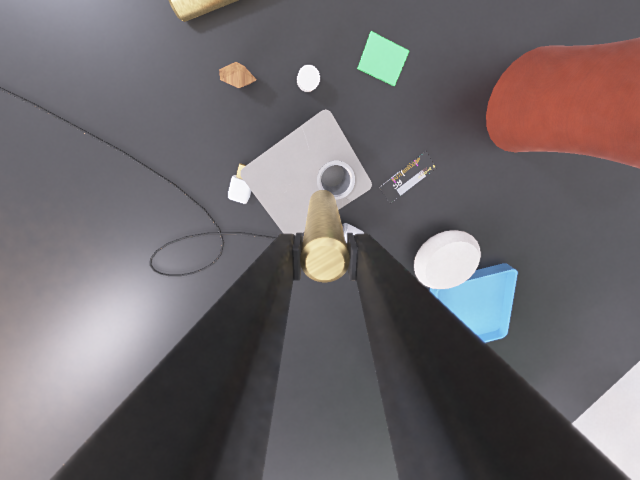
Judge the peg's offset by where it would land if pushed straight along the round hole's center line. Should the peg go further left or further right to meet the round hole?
right
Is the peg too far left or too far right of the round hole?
left
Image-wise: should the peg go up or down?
Up
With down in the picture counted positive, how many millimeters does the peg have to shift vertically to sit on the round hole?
-11 mm
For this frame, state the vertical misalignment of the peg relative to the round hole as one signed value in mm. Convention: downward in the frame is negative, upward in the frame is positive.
-11 mm
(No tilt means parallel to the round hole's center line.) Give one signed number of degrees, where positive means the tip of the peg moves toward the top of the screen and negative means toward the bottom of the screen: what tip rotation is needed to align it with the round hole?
-2
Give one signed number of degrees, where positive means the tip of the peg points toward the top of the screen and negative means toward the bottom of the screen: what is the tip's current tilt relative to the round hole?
2
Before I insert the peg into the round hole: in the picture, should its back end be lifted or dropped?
Lifted
